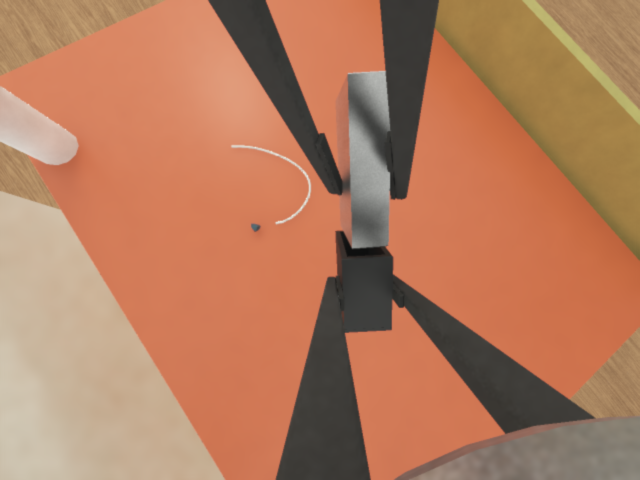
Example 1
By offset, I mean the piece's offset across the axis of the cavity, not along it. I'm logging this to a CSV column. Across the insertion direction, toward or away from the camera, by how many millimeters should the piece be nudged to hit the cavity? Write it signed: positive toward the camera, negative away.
-5.9
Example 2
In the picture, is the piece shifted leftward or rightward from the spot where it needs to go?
It's shifted rightward.
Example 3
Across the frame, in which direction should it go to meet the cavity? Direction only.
left
